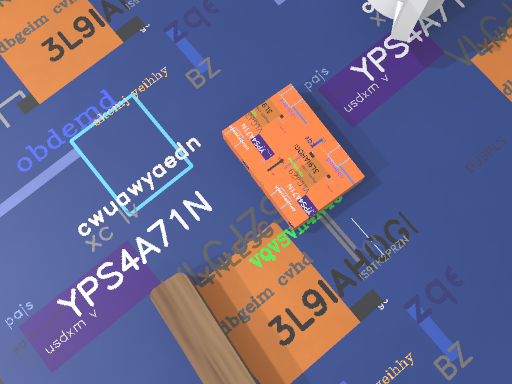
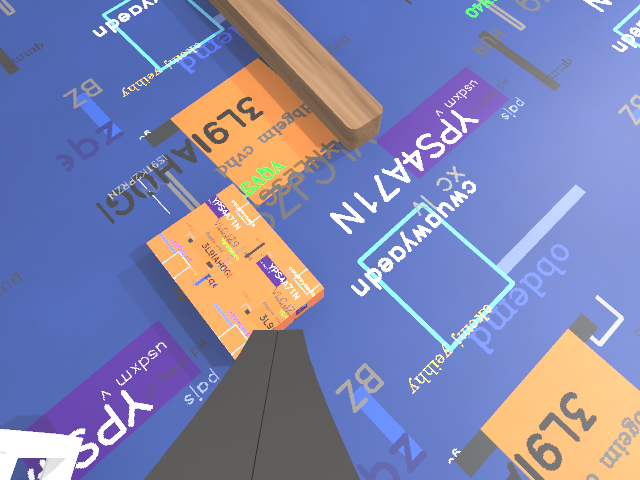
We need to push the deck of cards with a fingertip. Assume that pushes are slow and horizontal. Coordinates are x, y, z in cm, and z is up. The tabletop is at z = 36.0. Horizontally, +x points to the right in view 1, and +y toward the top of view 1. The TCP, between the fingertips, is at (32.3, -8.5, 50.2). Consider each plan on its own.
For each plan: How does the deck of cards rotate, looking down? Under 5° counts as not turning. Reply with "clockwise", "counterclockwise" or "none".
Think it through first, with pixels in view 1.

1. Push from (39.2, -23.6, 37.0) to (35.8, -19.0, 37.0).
Center of mass: (291, 156)
Path: (347, 261) to (297, 195)
Looking along the push, its line passes 1.4 cm left of the center of mass.
Pushing on the left turns it clockwise.
Answer: clockwise

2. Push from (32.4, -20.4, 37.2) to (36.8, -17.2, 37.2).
Center of mass: (291, 156)
Path: (250, 215) to (312, 170)
Looking along the push, its line passes 1.7 cm right of the center of mass.
Pushing on the right turns it counterclockwise.
Answer: counterclockwise

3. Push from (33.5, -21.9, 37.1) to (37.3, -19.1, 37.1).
Center of mass: (291, 156)
Path: (265, 236) to (319, 197)
Looking along the push, its line passes 3.5 cm right of the center of mass.
Pushing on the right turns it counterclockwise.
Answer: counterclockwise

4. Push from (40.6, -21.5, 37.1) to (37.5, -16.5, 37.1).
Center of mass: (291, 156)
Path: (367, 230) to (320, 161)
Looking along the push, its line passes 1.5 cm right of the center of mass.
Pushing on the right turns it counterclockwise.
Answer: counterclockwise

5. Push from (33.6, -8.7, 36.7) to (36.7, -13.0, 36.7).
Center of mass: (291, 156)
Path: (266, 63) to (308, 116)
Looking along the push, its line passes 2.9 cm left of the center of mass.
Pushing on the left turns it clockwise.
Answer: clockwise

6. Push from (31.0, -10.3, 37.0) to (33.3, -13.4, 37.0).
Center of mass: (291, 156)
Path: (232, 81) to (263, 121)
Looking along the push, its line passes 0.1 cm right of the center of mass.
That leaves almost no lever to turn it.
Answer: none

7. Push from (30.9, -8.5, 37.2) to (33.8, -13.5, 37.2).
Center of mass: (291, 156)
Path: (230, 58) to (268, 121)
Looking along the push, its line passes 0.2 cm right of the center of mass.
That leaves almost no lever to turn it.
Answer: none
